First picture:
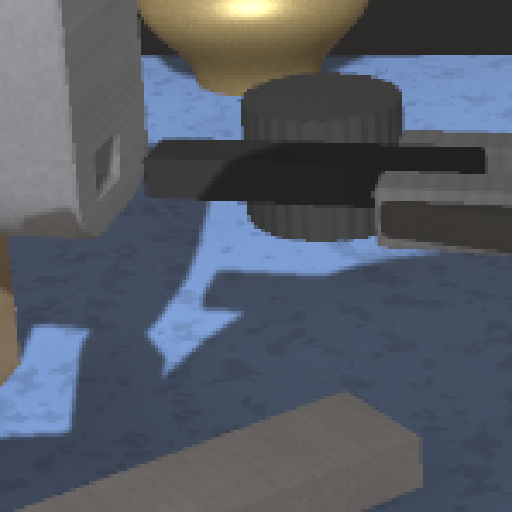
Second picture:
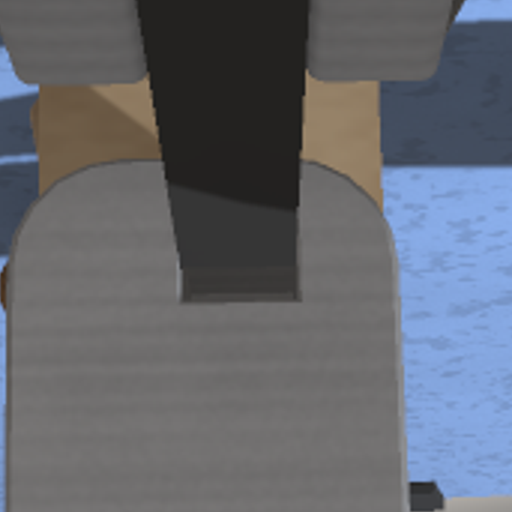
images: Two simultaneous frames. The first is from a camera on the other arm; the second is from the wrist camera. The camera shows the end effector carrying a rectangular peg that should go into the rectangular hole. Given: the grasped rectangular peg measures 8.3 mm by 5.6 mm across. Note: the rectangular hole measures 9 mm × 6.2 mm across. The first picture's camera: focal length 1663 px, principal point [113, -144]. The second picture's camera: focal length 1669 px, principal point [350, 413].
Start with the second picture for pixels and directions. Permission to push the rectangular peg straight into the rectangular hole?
Yes. It's lined up and straight, so guide it straight in.
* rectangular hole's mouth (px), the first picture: [107, 165]
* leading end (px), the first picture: [153, 167]
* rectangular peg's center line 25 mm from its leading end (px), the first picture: [335, 174]
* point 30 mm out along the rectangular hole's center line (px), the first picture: [323, 174]
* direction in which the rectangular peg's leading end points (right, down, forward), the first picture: [-0.94, 0.03, 0.34]
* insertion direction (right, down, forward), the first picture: [-0.94, 0.02, 0.34]
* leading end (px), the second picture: [237, 232]
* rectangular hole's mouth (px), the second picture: [238, 260]
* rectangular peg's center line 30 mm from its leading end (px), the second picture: [227, 56]
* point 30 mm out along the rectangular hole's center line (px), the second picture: [230, 101]
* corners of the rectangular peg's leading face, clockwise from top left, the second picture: [179, 196], [293, 194], [295, 267], [180, 269]
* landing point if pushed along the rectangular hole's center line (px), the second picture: [238, 260]
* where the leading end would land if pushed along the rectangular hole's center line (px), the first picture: [107, 165]
